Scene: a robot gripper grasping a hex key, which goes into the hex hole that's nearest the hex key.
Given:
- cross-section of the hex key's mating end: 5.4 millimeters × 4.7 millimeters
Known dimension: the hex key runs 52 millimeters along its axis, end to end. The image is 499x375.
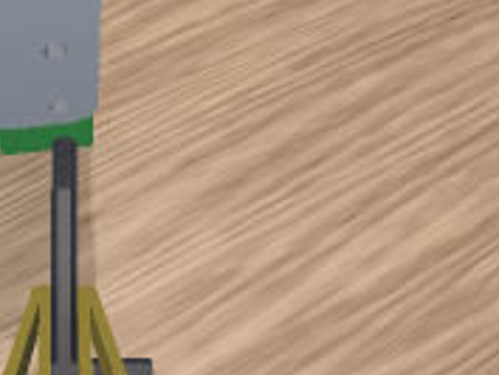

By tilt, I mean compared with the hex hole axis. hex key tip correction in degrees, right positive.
-6
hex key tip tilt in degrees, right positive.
6
